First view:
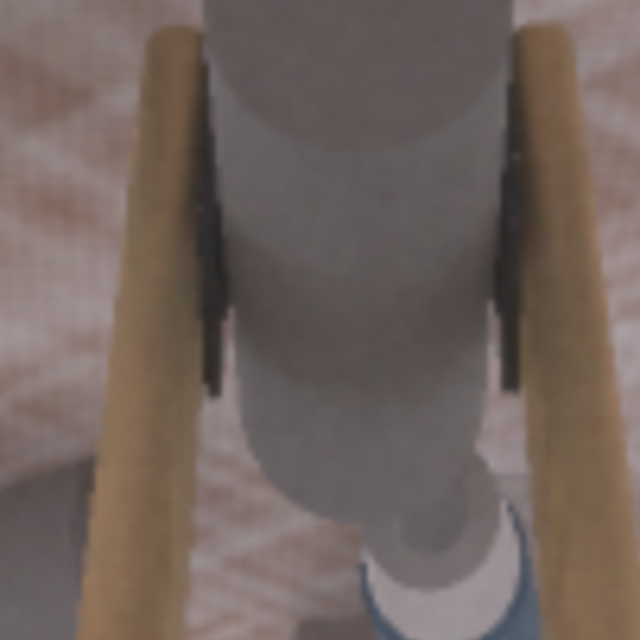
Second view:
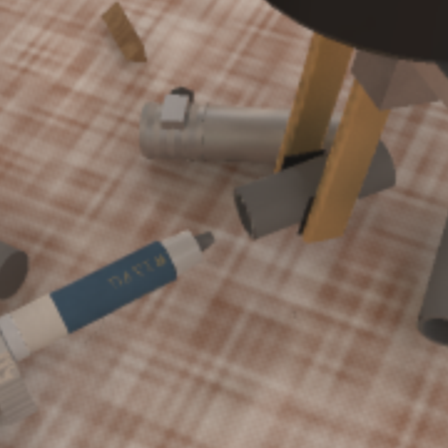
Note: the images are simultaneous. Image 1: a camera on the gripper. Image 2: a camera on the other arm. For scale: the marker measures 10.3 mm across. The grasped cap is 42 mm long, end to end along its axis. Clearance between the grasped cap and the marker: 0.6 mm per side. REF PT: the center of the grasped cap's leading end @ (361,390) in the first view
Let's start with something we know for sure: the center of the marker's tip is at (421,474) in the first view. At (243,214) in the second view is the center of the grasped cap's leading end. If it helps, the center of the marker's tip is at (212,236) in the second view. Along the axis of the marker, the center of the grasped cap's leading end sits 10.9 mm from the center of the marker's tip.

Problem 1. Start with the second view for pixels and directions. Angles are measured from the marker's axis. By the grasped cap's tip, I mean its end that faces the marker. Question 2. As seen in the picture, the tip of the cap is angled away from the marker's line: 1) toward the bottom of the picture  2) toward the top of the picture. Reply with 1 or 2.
2

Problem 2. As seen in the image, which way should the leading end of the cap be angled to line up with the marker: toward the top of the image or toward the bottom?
bottom

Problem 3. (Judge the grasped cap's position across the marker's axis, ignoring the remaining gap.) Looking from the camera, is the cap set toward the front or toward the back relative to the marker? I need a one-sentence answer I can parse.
It is set toward the back.

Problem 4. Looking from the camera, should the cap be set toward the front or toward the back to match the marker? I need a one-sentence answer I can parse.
It should be set toward the front.

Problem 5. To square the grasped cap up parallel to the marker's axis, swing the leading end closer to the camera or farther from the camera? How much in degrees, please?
4 degrees closer

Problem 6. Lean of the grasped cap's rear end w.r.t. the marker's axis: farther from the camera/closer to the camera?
closer
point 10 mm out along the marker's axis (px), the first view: (402,404)
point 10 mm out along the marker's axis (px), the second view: (244,220)
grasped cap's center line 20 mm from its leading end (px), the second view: (310,189)
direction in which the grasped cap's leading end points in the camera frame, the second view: [-0.92, 0.35, -0.16]
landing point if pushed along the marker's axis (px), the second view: (208,232)
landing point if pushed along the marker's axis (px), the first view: (383,466)

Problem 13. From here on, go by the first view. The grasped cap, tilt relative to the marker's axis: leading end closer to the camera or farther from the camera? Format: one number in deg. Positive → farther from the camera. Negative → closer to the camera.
+2

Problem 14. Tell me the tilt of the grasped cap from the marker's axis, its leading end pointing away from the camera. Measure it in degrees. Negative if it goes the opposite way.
+2
